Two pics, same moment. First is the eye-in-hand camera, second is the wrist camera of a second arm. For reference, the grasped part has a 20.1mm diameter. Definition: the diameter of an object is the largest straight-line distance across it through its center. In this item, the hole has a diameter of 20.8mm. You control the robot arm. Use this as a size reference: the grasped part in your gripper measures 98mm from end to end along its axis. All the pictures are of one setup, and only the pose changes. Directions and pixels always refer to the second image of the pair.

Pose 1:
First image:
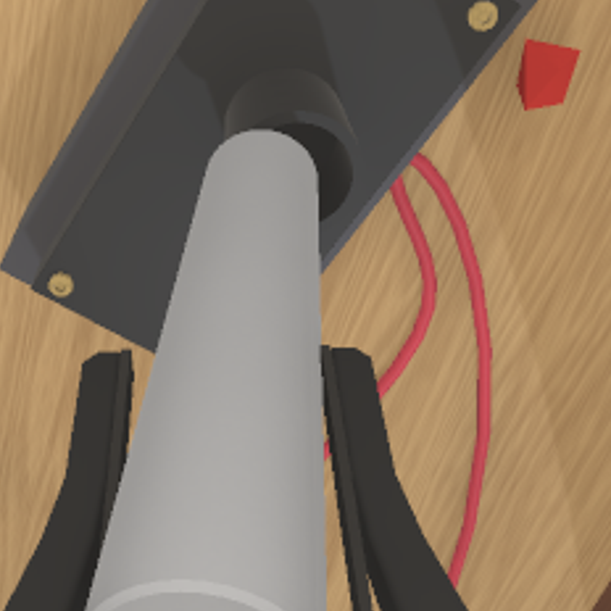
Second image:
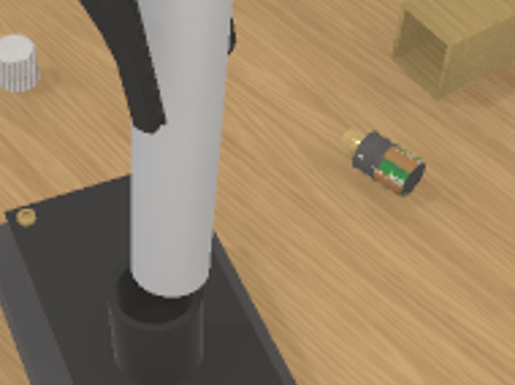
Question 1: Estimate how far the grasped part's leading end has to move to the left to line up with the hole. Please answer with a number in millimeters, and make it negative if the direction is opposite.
4.3
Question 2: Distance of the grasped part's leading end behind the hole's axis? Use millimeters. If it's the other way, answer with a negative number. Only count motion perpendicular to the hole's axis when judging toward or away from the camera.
4.9
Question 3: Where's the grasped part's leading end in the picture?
(170, 267)

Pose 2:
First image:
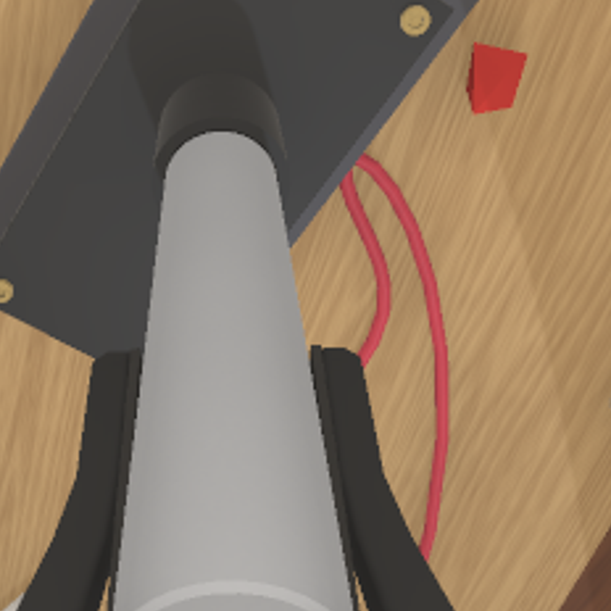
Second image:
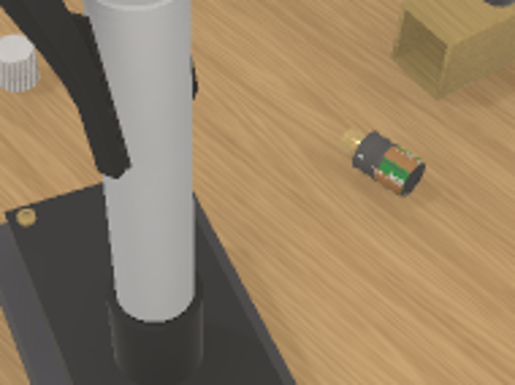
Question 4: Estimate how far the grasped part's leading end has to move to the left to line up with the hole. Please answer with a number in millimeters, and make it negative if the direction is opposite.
0.0
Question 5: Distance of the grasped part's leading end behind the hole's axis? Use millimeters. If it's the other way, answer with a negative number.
0.0
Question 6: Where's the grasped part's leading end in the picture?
(155, 289)
